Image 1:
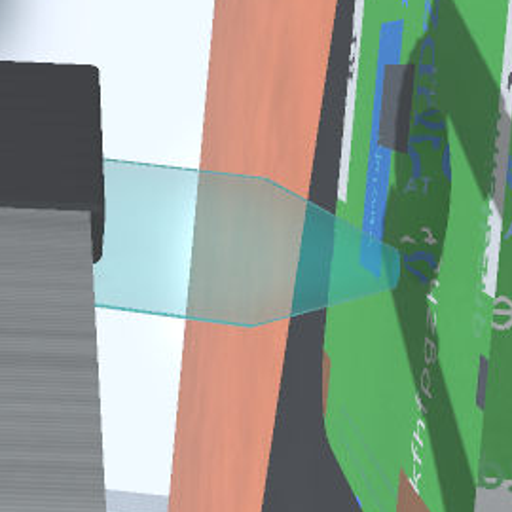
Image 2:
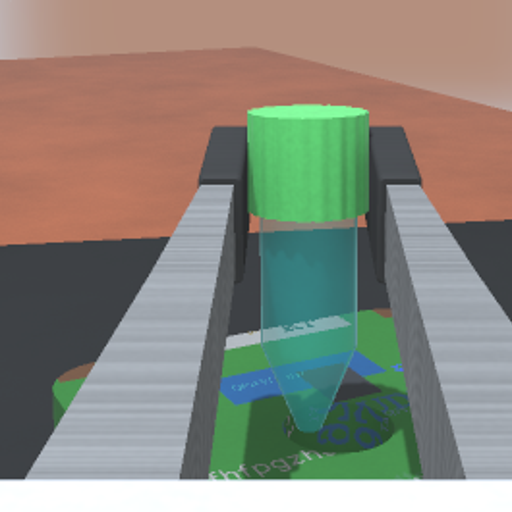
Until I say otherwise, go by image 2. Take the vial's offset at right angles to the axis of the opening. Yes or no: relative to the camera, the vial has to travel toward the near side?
No
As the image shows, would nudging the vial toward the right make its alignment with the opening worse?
No
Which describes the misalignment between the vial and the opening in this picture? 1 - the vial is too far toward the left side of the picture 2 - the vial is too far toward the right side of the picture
1
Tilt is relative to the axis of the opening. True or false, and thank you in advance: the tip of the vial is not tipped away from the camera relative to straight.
True
